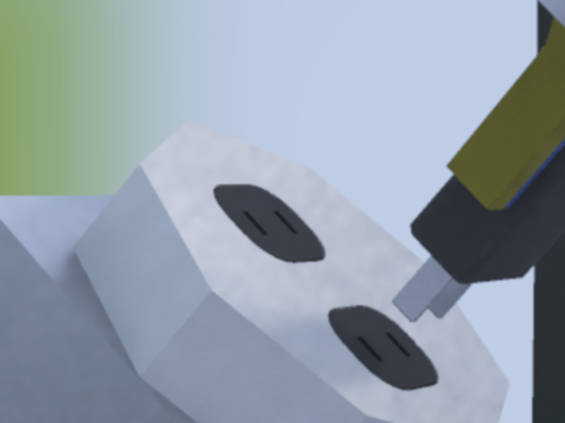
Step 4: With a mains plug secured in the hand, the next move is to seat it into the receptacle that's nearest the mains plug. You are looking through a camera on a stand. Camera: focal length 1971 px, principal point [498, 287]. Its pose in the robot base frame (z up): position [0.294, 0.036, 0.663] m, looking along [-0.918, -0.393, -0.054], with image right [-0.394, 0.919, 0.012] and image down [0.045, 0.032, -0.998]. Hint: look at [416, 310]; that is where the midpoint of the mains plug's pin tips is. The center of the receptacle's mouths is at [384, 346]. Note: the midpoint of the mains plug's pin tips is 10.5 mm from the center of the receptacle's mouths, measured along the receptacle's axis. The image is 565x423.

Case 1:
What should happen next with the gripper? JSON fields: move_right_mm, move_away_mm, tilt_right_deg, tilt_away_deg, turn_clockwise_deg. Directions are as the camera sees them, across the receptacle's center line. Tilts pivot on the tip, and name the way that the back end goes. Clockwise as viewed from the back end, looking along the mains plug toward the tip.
{"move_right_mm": 0.0, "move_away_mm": 0.0, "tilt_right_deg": 0, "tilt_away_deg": 0, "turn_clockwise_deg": 0}

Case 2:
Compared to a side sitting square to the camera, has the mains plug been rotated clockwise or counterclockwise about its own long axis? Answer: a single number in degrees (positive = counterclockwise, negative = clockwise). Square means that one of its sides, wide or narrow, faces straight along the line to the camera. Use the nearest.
-17

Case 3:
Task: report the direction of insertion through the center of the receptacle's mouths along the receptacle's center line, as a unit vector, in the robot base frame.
[0.00, -0.68, -0.73]

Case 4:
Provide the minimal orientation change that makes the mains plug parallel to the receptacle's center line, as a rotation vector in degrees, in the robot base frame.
[0, 0, 0]

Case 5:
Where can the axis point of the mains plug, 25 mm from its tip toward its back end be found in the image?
[494, 222]

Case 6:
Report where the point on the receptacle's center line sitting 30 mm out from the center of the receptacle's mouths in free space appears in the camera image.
[476, 242]

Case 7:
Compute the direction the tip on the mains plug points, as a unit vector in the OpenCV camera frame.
[-0.63, 0.71, 0.31]

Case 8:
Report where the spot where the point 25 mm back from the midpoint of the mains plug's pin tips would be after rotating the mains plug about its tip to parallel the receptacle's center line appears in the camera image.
[494, 222]

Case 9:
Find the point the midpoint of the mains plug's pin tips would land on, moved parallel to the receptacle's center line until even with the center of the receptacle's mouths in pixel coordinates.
[384, 346]
